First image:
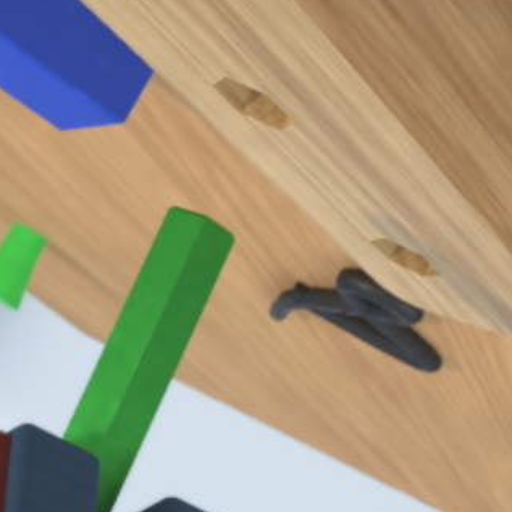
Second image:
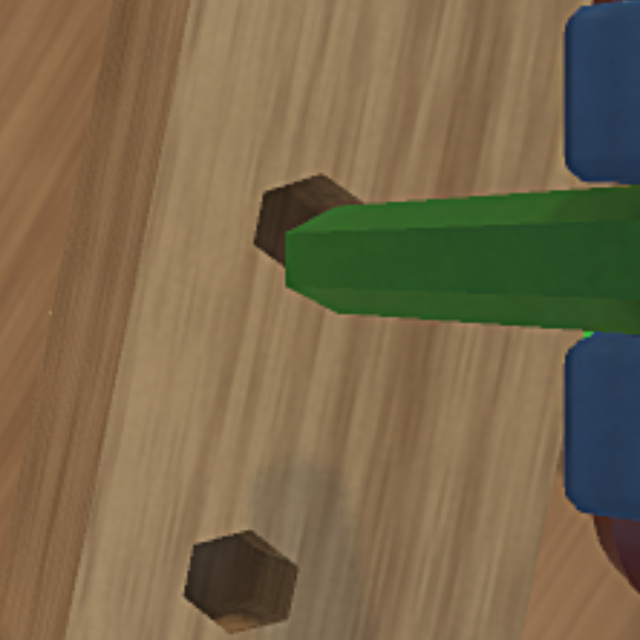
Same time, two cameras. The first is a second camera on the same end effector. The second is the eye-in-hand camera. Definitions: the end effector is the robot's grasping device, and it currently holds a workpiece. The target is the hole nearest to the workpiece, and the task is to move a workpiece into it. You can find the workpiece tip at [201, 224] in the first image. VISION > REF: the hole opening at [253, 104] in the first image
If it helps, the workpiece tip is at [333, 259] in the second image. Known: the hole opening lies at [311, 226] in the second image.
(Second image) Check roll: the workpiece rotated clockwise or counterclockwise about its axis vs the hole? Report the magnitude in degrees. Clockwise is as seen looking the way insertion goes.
Counterclockwise, 11°

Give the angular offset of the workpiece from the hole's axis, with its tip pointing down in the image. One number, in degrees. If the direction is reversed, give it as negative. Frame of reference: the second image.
-3

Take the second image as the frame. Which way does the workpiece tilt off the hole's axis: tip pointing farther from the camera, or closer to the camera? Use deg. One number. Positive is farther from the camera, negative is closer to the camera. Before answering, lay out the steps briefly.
If it were straight, the workpiece would be seen about 20° from end-on
It's seen about 26° from end-on
Its tail end leans 26 - 20 = 6° farther from the camera, so its tip points closer to the camera
=> -6

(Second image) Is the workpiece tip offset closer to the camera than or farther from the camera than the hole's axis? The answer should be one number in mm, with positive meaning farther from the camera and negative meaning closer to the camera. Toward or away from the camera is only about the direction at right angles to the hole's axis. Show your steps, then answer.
The second image: tip at [333, 259], hole at [311, 226]
The first image: tip at [201, 224], hole at [253, 104]
Let g be the gap along the axis, d the offset away from the second image's camera, and s the offset downward in the second image
s ≈ 2.8 mm
In the second image it looks 0.9 mm out along the axis: 0.34 g + 0.94 d - 0.03 s = 0.9
In the first image it looks 12.1 mm out along the axis: 0.95 g - 0.28 d + 0.11 s = 12.1
Solving: g = 11.5 mm, d = -3.1 mm
=> -3.1
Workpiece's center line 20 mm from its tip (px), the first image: [114, 413]
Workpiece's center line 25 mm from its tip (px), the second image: [578, 259]
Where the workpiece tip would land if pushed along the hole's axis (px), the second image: [273, 264]
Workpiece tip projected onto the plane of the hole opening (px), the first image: [259, 122]

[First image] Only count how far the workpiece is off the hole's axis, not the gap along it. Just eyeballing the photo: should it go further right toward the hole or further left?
It should go further left.

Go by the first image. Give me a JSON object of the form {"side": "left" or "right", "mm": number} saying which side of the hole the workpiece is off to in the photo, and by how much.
{"side": "right", "mm": 1.3}

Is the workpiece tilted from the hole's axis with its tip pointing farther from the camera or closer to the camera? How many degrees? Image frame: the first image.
Farther, 4°

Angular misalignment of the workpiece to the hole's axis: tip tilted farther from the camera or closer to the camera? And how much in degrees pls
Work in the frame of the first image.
Farther, 4°
